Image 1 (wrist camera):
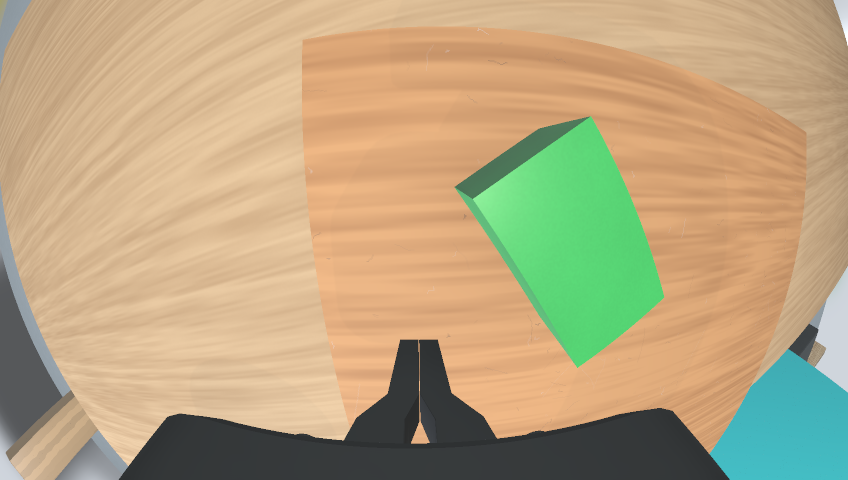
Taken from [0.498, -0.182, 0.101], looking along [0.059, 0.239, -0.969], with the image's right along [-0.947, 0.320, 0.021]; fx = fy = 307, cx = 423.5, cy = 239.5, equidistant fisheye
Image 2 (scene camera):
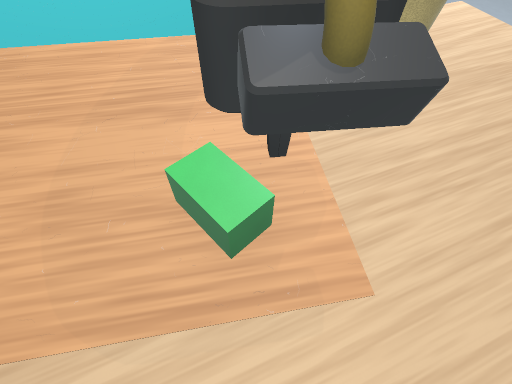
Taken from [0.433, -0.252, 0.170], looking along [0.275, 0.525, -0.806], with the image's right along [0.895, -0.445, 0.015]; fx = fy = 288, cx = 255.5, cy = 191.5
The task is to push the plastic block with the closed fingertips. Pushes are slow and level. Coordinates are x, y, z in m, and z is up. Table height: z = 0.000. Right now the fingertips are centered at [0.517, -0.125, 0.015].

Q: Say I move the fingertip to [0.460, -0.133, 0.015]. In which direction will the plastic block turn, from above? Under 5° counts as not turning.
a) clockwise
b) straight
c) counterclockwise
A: c
